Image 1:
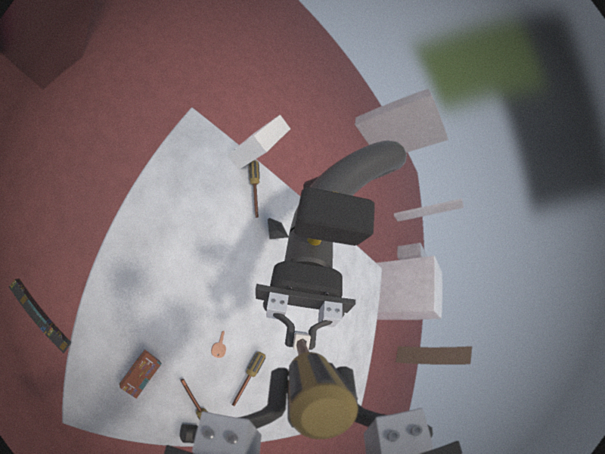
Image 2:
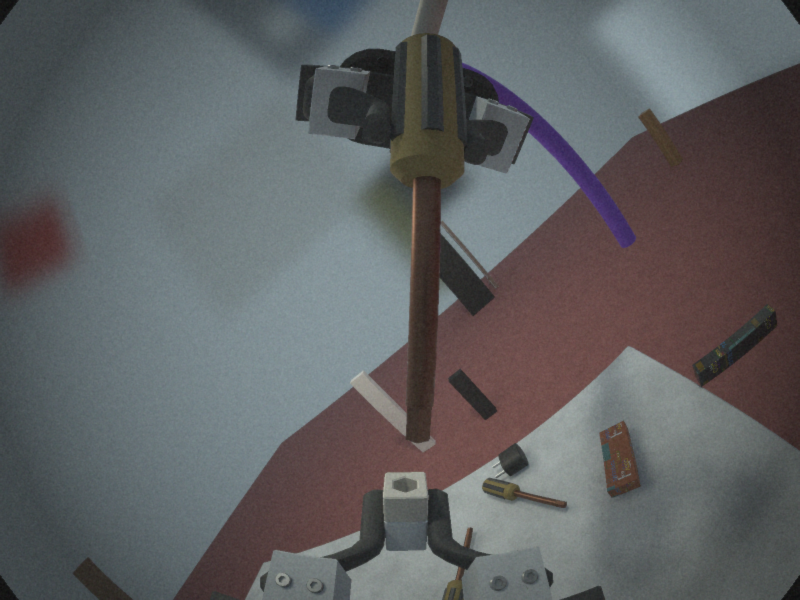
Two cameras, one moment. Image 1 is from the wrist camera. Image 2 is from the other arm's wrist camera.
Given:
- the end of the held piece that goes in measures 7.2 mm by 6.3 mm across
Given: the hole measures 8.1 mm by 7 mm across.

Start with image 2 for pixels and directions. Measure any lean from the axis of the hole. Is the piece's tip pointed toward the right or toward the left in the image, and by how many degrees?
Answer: Toward the left, 3°
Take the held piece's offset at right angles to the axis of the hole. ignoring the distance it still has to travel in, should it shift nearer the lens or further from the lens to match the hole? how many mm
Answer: further from the lens, 2.1 mm
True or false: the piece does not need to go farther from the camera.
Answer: False
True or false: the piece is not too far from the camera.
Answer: True
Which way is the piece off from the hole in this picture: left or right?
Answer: right
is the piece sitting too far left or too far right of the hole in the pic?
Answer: too far right
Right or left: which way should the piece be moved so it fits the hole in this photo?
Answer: left
